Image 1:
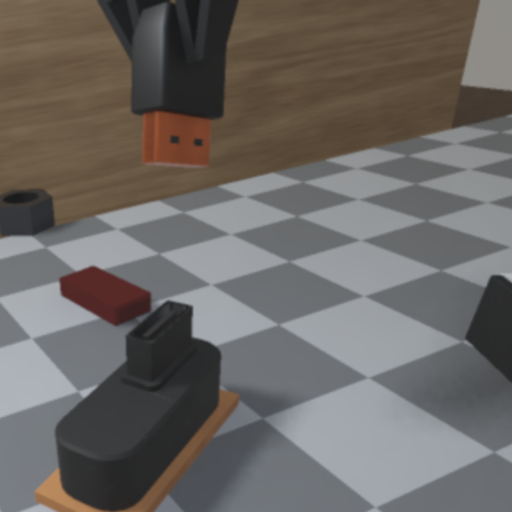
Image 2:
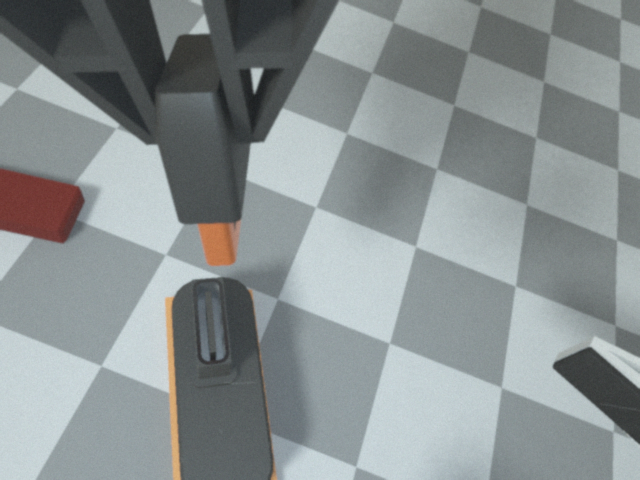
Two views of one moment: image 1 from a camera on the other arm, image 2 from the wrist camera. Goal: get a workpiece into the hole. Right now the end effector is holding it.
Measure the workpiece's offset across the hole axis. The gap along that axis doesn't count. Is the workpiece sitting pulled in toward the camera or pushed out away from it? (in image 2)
Pushed out away from the camera, 3.7 mm.

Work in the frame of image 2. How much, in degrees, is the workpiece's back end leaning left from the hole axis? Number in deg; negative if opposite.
10

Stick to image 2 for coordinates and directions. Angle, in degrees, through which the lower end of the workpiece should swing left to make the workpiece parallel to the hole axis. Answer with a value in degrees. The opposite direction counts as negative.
10

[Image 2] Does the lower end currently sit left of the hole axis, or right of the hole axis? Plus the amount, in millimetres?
Right, 2.6 mm

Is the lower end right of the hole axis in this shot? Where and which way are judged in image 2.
Yes

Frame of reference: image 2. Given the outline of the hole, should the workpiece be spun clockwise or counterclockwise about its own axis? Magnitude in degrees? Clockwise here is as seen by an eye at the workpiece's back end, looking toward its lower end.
Counterclockwise, 11°

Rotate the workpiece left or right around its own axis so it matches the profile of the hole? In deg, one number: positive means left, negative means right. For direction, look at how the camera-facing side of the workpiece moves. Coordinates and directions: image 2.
-11

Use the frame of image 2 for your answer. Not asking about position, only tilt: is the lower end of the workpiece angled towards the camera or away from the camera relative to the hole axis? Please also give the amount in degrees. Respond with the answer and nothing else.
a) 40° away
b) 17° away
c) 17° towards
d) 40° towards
c

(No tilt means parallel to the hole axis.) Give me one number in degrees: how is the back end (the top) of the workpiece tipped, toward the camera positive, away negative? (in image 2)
-17°

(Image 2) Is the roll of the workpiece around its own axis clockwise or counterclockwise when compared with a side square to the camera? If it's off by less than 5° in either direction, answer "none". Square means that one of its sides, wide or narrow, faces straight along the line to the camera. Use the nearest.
Clockwise

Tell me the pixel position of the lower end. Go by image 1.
(176, 165)

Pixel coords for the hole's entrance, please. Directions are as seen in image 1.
(160, 320)

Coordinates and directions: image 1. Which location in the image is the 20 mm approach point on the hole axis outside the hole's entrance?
(159, 254)

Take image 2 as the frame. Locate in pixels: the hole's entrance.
(210, 319)

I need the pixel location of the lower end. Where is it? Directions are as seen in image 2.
(226, 226)

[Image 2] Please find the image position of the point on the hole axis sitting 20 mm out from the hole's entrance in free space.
(211, 290)

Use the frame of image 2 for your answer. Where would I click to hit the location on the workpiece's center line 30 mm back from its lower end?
(200, 87)

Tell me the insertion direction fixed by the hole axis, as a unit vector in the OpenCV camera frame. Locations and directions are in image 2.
[-0.19, 0.48, 0.86]

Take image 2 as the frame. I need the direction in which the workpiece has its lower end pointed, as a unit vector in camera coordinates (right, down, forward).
[0.01, 0.72, 0.70]

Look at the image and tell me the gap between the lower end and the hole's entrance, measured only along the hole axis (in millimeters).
43.3 mm

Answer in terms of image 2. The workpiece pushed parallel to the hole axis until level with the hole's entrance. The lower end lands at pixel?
(221, 307)

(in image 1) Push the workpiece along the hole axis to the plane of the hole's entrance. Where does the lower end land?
(175, 317)

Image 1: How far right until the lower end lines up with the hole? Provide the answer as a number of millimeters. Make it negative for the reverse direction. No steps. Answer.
-4.2

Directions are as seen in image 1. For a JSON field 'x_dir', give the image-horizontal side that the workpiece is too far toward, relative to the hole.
right

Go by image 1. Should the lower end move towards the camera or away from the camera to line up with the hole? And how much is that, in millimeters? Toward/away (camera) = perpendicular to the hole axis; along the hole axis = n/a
Towards, 1.5 mm
